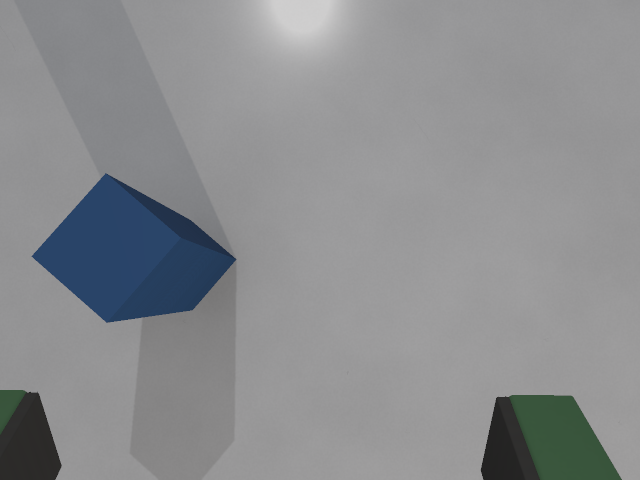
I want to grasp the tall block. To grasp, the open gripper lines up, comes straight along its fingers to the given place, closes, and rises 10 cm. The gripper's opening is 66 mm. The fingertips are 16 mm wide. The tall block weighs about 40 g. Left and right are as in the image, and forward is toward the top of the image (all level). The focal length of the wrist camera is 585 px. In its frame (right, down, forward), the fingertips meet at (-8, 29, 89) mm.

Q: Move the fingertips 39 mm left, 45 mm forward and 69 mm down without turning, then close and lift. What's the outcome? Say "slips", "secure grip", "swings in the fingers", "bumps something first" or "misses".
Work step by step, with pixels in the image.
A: Open fingertips: (31, 202) and (270, 204)
Their height above the table: 50 mm
Way in: clear.
The fingers overlap it by 45 mm from their tips.
Width at the pads: 31 mm
Once gripped, the pads press on it head-on.
Weight: about 40 g
Center of mass: (159, 258)
The pads can hold that.
Answer: secure grip

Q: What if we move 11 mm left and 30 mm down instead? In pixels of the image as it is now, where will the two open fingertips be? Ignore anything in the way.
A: (66, 394) and (392, 397)

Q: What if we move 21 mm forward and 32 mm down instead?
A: (125, 289) and (441, 292)
